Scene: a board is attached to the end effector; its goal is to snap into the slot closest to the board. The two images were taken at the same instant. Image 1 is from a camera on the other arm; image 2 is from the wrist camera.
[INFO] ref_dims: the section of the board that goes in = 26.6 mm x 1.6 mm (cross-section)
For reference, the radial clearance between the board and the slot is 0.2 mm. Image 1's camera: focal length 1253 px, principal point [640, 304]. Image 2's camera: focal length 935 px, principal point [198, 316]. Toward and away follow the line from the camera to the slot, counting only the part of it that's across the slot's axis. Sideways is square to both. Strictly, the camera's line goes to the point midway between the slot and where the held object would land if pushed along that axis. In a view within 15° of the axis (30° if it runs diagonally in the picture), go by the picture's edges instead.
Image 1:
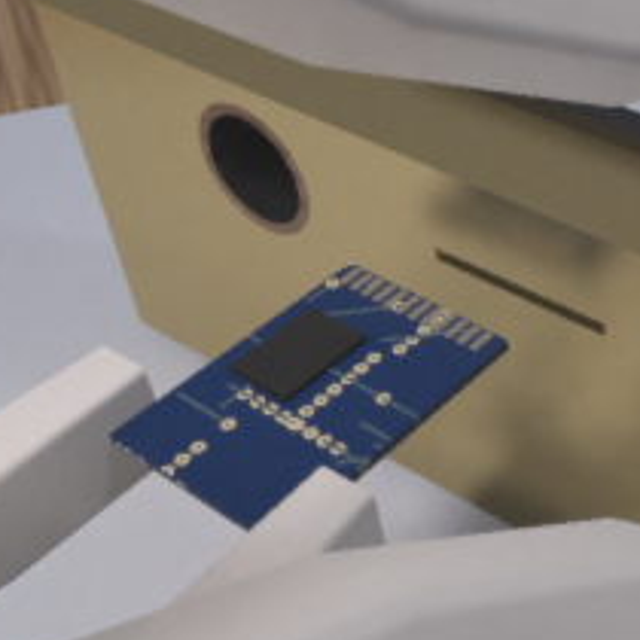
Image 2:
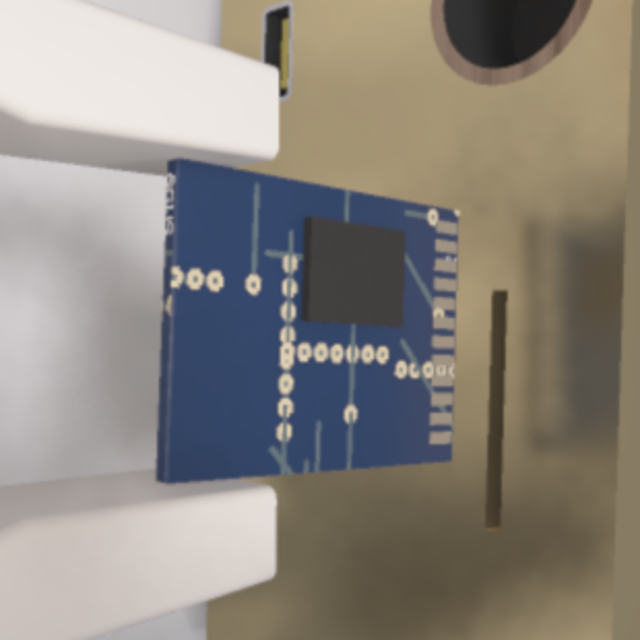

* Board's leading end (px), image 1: [428, 303]
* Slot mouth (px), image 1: [517, 290]
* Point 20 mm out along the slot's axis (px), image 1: [413, 383]
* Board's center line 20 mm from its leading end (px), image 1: [310, 395]
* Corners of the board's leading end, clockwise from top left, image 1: [351, 261], [508, 339], [509, 348], [353, 271]
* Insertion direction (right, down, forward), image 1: [0.55, -0.55, 0.63]
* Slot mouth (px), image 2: [496, 410]
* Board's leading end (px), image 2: [450, 335]
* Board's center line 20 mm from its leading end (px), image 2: [318, 328]
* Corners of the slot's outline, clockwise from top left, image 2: [492, 289], [507, 289], [500, 533], [484, 529]
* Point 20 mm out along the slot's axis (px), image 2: [375, 421]
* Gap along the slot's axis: 7.6 mm
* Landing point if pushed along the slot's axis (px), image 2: [492, 335]
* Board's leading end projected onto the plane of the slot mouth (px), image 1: [466, 271]

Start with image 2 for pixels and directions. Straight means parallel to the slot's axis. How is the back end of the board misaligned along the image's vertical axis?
Tilted up

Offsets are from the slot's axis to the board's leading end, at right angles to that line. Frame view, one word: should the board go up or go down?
down

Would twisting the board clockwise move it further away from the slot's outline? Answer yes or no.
No

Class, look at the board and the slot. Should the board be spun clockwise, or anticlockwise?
clockwise

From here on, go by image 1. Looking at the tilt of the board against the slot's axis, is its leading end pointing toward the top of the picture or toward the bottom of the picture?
Down

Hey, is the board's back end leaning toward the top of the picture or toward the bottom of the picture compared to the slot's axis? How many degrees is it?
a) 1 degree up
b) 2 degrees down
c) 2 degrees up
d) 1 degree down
c

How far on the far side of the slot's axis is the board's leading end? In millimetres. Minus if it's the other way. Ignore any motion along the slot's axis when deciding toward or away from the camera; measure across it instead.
+5.8
